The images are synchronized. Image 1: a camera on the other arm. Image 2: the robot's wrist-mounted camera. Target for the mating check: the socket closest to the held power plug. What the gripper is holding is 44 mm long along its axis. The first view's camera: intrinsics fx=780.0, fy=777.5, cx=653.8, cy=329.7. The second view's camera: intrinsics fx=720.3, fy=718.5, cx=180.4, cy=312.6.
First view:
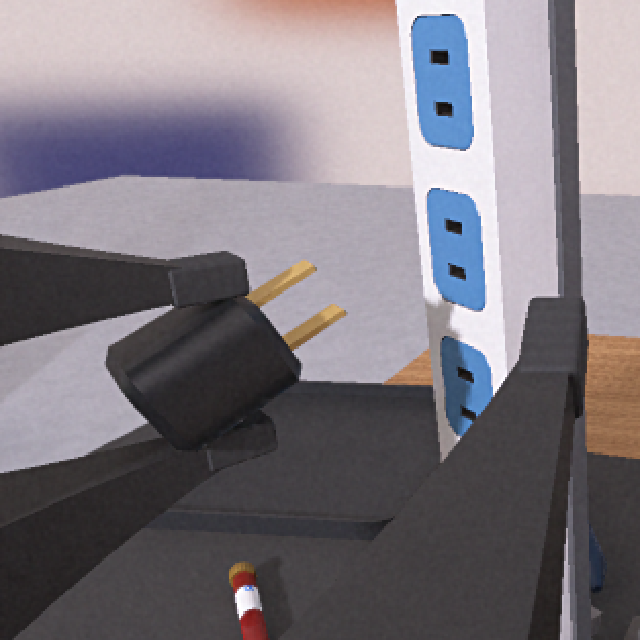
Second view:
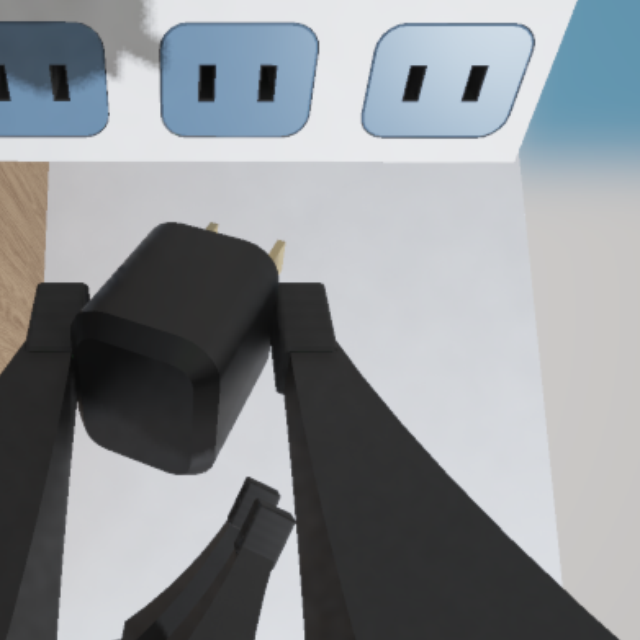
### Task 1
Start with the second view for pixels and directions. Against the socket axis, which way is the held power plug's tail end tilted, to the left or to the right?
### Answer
Left
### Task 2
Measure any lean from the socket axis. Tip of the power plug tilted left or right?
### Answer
Right
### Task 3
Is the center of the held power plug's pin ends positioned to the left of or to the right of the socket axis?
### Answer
Left
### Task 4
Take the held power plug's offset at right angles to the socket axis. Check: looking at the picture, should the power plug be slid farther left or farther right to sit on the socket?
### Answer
Farther right
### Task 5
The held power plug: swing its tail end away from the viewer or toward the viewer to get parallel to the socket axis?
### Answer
Away
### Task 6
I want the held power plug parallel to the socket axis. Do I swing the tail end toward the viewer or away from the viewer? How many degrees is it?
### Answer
Away, 9 degrees
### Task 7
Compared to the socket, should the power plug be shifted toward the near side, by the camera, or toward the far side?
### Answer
Toward the near side, 10 mm.
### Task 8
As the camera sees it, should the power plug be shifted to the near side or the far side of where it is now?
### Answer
the near side
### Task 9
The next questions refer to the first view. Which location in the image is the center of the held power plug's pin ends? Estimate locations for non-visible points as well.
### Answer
(326, 286)
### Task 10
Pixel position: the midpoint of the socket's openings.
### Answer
(455, 249)
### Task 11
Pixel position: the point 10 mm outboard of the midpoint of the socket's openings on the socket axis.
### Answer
(422, 256)
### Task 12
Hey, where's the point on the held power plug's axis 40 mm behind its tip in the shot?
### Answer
(160, 394)
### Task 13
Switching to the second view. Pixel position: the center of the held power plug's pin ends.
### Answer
(246, 245)
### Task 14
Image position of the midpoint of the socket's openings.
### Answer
(237, 83)
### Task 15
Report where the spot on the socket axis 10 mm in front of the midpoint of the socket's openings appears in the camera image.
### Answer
(239, 107)
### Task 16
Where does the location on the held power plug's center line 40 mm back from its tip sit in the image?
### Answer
(148, 390)
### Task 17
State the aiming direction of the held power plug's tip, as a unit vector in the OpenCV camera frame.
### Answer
[0.41, -0.58, 0.70]
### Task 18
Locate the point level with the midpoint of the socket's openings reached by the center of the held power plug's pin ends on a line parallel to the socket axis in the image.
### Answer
(234, 125)
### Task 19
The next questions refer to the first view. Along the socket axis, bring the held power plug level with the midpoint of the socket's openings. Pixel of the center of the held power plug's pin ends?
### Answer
(476, 255)
